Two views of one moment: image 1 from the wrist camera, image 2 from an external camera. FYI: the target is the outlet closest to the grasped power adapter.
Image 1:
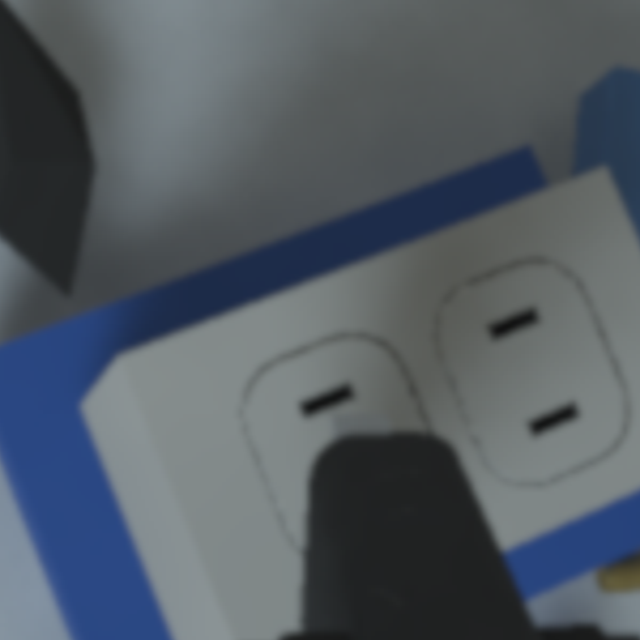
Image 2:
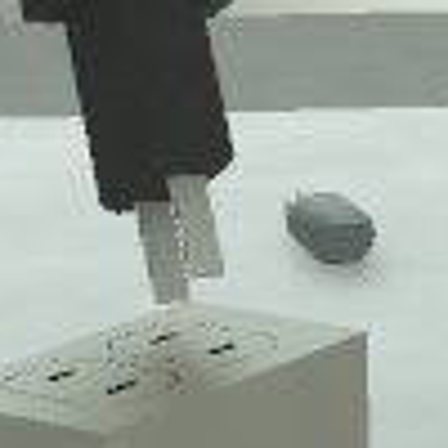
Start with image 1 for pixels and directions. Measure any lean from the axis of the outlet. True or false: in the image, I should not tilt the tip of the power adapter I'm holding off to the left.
False

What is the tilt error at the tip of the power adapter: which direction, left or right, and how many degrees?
Right, 4°

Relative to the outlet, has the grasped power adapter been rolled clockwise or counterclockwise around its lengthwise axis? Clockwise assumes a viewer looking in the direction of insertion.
Clockwise

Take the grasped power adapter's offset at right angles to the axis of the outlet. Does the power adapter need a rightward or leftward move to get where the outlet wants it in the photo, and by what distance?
Rightward, 1 mm

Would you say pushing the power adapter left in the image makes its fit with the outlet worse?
Yes

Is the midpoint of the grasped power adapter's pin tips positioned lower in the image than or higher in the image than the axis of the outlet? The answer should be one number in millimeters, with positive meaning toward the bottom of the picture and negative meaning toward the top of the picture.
+3

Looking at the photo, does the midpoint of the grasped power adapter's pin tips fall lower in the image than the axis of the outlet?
Yes

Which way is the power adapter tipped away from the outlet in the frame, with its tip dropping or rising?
rising
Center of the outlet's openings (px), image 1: (347, 449)
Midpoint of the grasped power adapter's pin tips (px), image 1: (354, 470)
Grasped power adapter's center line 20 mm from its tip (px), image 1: (381, 552)
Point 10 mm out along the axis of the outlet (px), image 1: (368, 440)
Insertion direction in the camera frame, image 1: [-0.10, 0.22, 0.97]
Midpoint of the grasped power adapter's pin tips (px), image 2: (189, 290)
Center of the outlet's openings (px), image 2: (193, 343)
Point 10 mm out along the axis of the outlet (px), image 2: (192, 284)
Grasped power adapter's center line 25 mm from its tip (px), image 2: (160, 150)
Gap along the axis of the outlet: 8 mm
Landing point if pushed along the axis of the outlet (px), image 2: (190, 338)
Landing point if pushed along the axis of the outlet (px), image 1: (337, 476)

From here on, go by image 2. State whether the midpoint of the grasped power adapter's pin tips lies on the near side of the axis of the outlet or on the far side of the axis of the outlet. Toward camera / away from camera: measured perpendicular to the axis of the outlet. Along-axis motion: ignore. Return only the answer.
Far side

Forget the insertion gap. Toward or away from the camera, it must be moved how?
Toward the camera
